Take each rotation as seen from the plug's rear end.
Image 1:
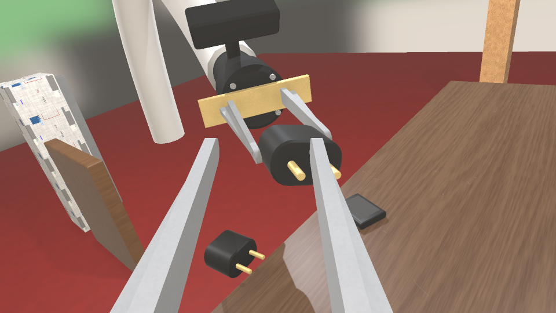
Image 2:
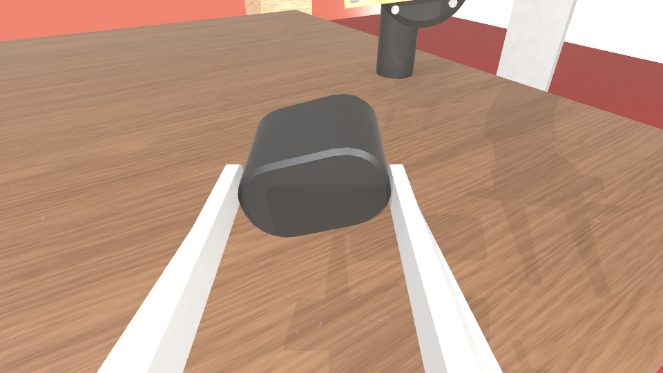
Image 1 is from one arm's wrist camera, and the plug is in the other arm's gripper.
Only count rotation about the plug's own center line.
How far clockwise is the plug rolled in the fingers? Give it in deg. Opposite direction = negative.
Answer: -15.5

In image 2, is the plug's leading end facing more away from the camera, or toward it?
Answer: Away

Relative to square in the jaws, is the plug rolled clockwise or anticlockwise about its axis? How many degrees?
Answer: Anticlockwise, 15.5°
